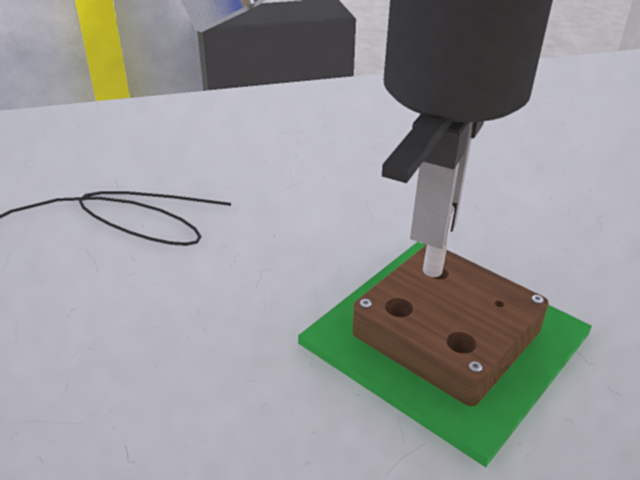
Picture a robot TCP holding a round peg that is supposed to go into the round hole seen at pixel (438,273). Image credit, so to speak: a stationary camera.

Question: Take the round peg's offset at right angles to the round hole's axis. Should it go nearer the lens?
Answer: No

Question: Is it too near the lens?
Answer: Yes

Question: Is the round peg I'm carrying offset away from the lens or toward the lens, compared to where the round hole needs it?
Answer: It's offset toward the lens.

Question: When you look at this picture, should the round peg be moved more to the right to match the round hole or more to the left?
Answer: right

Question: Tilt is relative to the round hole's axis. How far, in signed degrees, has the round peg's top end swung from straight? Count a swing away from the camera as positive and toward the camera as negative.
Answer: -5.0°

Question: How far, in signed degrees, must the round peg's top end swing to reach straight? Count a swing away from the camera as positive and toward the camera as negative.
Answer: +5.0°
